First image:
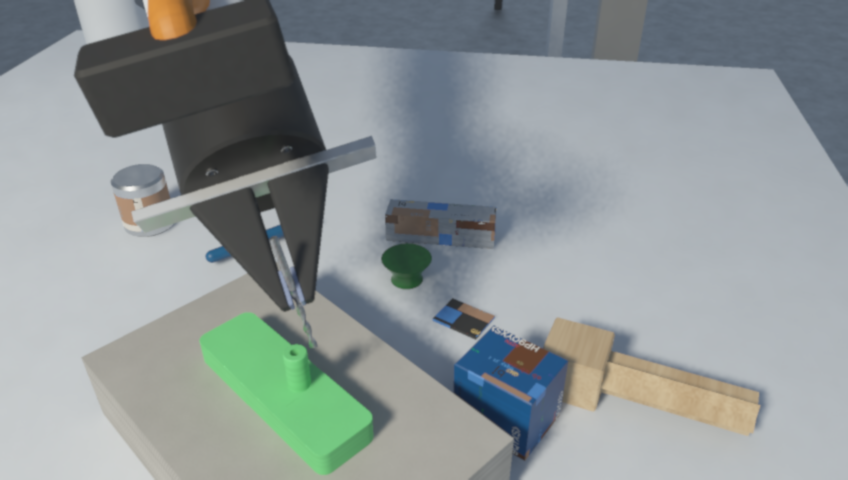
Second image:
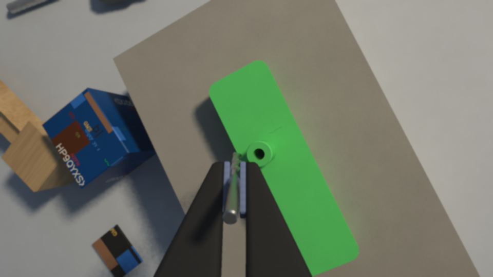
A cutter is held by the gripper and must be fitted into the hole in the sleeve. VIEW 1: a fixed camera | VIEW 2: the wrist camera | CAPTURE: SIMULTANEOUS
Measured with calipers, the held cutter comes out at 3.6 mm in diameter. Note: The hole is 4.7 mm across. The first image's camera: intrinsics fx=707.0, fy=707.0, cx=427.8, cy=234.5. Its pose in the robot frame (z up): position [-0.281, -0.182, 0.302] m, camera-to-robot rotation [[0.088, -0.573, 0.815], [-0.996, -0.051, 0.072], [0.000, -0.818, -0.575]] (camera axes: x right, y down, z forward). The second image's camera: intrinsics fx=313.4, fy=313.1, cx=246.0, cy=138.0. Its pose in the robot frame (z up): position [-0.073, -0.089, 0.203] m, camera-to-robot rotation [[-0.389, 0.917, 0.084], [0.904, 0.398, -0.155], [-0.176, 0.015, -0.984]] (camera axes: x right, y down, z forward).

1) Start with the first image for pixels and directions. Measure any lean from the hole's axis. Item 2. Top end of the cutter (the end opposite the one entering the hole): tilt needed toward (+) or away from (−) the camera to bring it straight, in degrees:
10°
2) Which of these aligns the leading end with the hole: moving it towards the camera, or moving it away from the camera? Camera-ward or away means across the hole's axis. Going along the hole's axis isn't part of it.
towards
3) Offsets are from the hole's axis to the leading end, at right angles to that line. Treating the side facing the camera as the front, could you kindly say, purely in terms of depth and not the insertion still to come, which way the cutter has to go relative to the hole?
Toward the front
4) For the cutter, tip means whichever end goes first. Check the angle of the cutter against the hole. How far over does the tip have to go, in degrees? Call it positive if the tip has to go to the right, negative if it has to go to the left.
-11°
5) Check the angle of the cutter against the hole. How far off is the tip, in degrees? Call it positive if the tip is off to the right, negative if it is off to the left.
+11°
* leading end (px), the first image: [314, 346]
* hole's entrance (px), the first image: [294, 352]
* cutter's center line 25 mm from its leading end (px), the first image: [297, 301]
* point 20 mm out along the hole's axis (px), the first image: [289, 318]
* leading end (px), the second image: [237, 154]
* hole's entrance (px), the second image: [258, 154]
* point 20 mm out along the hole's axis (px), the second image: [250, 157]
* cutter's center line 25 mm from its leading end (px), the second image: [235, 173]
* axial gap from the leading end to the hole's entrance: 0.6 mm
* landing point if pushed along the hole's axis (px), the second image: [237, 154]
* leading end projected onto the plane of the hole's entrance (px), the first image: [314, 347]
